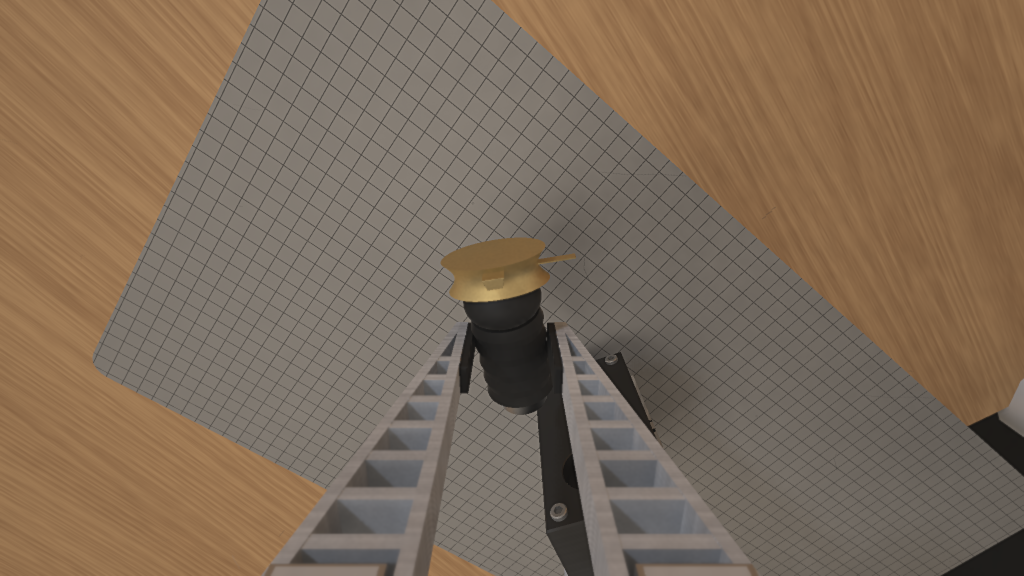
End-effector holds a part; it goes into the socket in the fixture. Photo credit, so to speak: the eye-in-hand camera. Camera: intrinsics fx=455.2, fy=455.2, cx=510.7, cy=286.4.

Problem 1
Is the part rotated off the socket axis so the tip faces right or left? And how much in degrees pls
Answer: left, 10°
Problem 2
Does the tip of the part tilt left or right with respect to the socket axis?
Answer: left
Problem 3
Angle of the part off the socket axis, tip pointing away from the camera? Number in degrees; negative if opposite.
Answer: 10
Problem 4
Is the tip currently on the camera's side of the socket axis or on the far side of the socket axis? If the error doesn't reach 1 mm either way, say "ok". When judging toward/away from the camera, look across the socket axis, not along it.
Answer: far side
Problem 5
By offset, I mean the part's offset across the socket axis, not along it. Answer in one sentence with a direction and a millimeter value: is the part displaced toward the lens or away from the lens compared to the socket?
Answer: It is displaced 11 mm away from the lens.
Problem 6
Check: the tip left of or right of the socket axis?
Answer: left
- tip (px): [523, 397]
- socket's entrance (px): [588, 465]
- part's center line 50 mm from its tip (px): [498, 279]
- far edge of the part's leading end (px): [518, 382]
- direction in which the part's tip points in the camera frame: [0.17, 0.84, 0.51]
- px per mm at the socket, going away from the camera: 2.1
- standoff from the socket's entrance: 31 mm
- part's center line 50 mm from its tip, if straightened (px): [467, 277]
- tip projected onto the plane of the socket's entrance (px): [552, 459]
